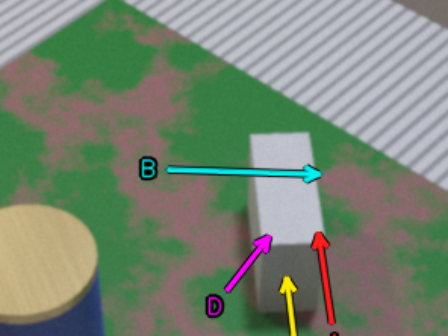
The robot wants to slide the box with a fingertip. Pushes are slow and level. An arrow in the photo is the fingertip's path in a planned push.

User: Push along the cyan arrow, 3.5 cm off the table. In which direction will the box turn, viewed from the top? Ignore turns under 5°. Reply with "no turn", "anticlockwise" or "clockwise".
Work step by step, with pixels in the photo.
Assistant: The push goes from [168, 169] to [318, 174].
In the photo, it goes mostly right.
The center of mass is at [283, 222]. Projected to the push's height, it's at [284, 208].
The push's line passes above the center of mass.
Pushing right, above the center of mass, turns it clockwise.
Answer: clockwise
